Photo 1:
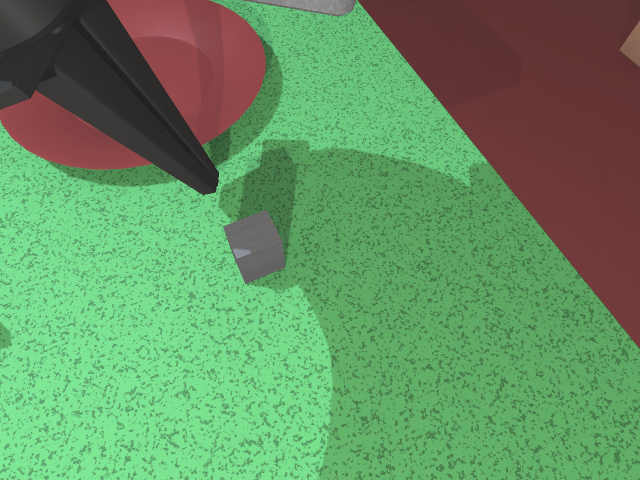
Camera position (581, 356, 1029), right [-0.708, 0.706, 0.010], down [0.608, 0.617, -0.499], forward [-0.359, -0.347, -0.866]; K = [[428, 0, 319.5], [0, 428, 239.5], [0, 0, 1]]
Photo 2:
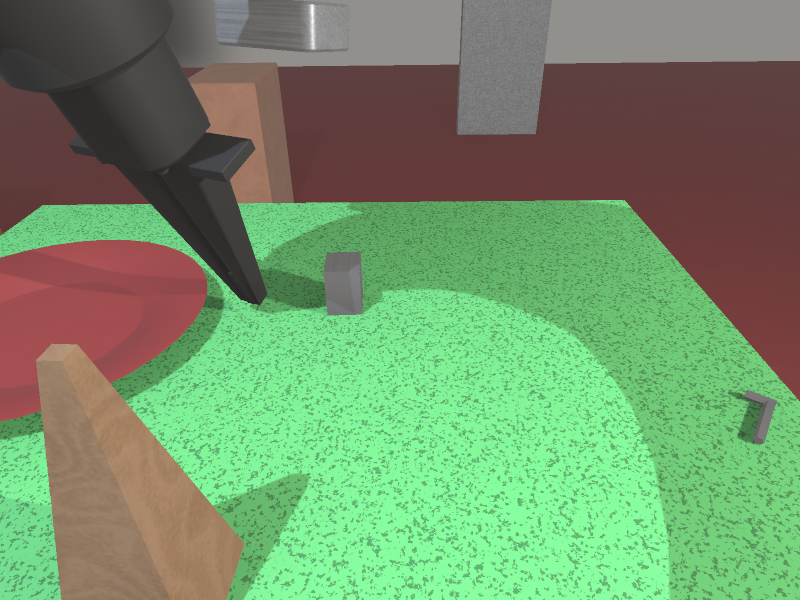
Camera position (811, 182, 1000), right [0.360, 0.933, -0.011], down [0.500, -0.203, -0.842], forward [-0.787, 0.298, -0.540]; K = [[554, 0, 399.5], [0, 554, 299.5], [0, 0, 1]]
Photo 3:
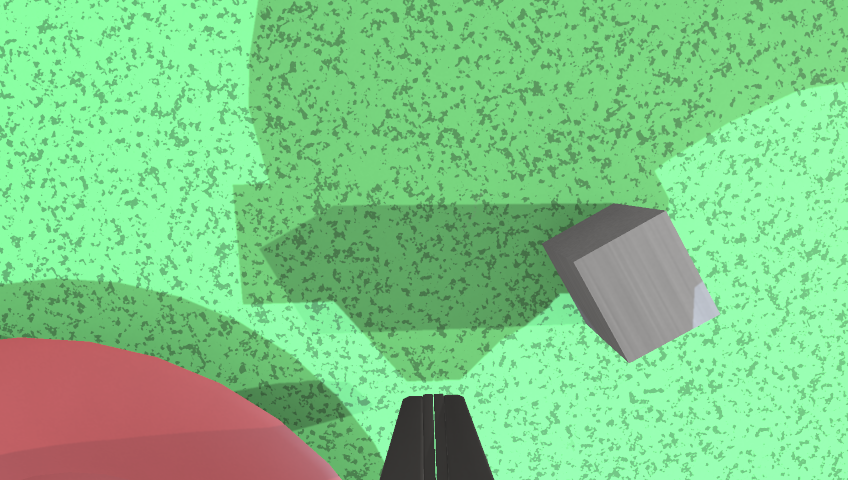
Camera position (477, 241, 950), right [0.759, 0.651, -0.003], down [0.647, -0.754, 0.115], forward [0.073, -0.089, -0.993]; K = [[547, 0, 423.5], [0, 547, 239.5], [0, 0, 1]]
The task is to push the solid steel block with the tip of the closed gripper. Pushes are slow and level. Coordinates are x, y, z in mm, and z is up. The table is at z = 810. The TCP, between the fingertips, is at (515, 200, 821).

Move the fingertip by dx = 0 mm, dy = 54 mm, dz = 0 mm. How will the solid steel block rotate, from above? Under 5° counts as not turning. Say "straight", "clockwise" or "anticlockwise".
clockwise
